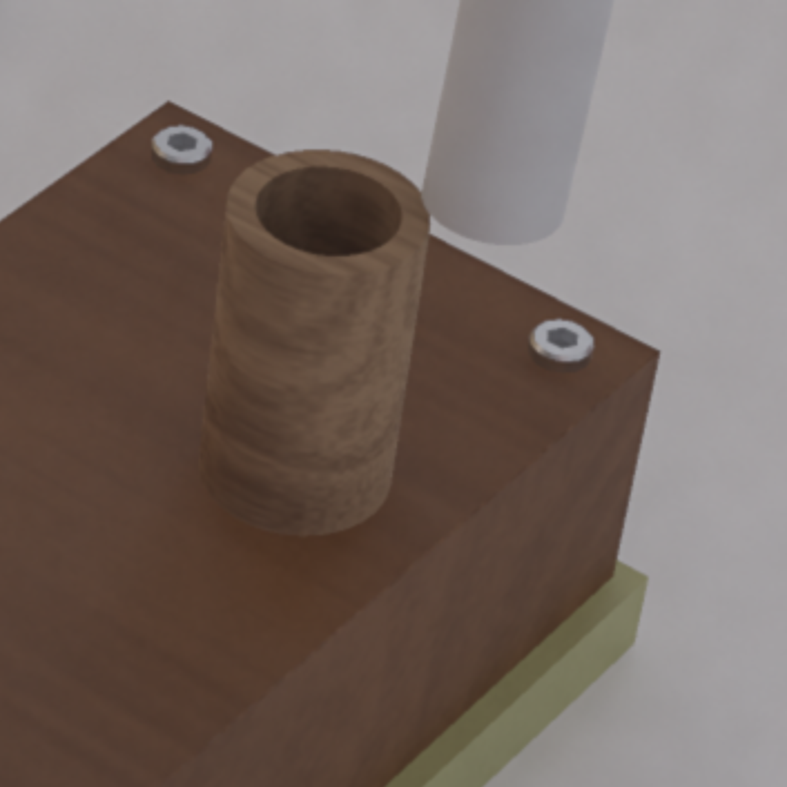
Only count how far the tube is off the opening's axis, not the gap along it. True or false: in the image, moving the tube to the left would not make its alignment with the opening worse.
True
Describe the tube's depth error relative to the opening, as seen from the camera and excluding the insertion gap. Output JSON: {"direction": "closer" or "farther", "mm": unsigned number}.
{"direction": "farther", "mm": 2.9}
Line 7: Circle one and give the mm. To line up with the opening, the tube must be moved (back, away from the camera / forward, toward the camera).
Forward, toward the camera, 2.9 mm
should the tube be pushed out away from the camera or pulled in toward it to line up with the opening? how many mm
pulled in toward the camera, 2.9 mm
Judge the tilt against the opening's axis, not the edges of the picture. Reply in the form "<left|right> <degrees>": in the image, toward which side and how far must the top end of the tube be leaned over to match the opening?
left 2
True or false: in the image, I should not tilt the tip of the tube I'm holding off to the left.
True
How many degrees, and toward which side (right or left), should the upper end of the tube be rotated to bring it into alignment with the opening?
2° to the left
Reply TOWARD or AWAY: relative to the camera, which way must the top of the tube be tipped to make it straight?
TOWARD
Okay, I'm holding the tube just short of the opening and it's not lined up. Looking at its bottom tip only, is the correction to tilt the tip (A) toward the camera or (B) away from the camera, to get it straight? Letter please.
B
